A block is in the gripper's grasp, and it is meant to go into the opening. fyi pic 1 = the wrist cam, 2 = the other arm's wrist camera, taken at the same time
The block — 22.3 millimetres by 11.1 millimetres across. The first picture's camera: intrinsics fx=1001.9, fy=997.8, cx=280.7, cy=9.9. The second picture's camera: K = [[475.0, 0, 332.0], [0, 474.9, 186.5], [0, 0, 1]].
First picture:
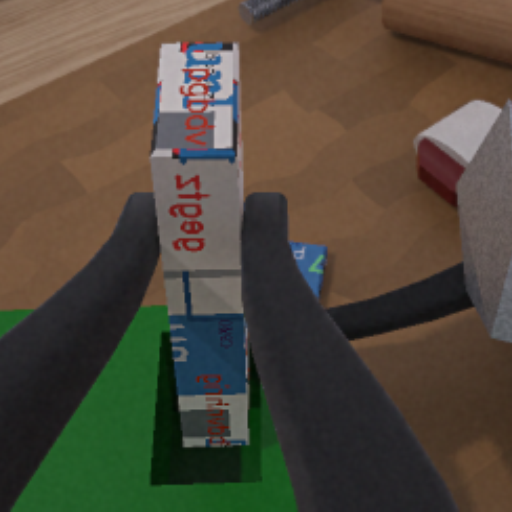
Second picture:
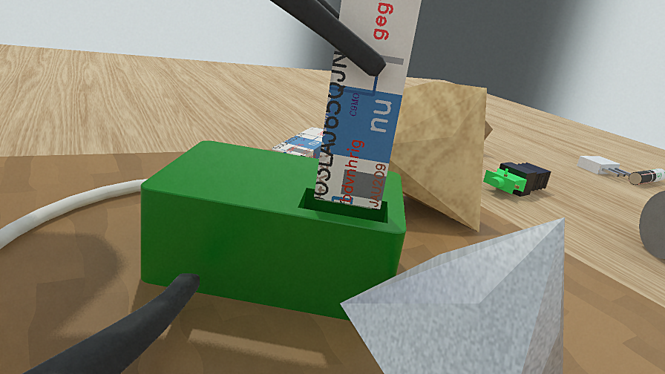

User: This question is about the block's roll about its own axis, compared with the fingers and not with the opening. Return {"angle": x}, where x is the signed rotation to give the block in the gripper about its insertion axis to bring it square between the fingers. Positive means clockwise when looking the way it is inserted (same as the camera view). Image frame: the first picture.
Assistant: {"angle": 2}
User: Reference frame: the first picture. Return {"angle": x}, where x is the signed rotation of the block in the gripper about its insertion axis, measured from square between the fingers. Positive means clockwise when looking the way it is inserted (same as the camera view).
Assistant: {"angle": -2}
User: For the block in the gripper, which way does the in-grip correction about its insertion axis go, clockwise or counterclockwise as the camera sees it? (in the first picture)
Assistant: clockwise
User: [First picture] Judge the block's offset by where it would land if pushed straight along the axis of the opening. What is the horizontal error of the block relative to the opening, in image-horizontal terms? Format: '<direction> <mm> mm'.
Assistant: right 2 mm
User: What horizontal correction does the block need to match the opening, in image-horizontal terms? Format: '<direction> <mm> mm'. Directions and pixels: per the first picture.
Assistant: left 2 mm
